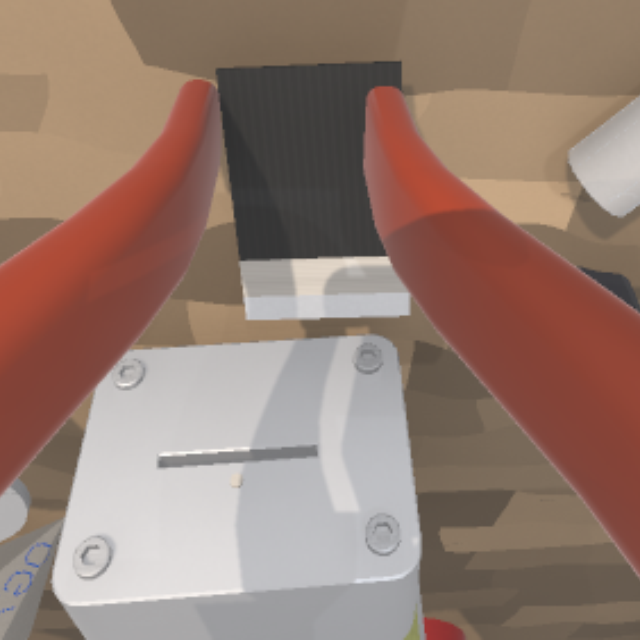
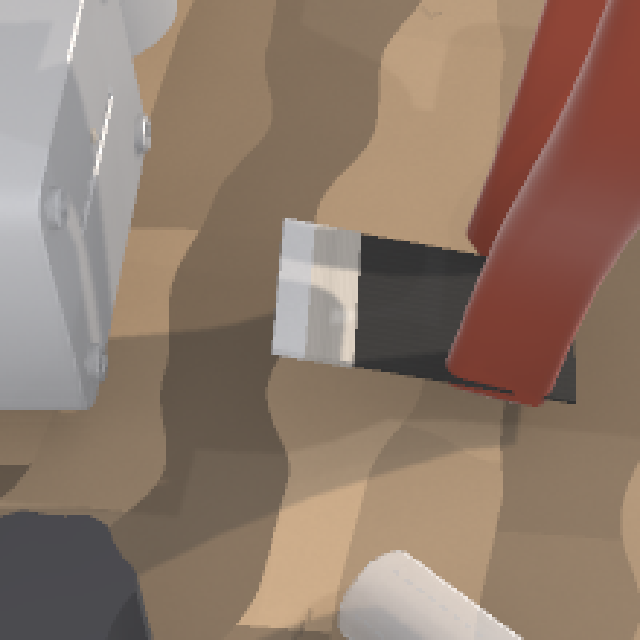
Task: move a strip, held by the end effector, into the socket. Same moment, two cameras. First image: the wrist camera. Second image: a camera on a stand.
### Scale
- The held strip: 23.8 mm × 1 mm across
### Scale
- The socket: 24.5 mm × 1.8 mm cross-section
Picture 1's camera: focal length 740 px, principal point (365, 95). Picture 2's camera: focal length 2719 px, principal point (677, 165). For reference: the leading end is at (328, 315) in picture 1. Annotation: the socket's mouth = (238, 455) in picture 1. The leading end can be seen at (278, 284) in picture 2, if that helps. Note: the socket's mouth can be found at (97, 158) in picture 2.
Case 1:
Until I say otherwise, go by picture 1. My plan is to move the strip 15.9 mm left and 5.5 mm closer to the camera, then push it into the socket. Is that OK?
Not yet. Swing the strip's back end 18 deg closer to the camera, pivoting on its leading end. Roll it 5 deg counterclockwise, as seen from its back end. Then make that move, and slide it straight in.
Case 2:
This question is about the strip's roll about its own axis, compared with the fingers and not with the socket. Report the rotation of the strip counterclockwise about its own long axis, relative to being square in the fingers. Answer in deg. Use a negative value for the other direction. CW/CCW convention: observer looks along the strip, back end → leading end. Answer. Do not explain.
-6
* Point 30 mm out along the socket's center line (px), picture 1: (214, 342)
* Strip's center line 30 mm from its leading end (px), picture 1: (313, 126)
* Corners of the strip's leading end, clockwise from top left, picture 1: (248, 316), (409, 311), (409, 315), (247, 320)
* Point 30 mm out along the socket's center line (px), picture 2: (332, 156)
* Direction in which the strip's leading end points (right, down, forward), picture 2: [-0.96, -0.18, -0.22]
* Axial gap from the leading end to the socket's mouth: 23.8 mm
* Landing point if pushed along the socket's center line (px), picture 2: (88, 285)
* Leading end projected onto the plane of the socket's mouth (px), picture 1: (332, 403)
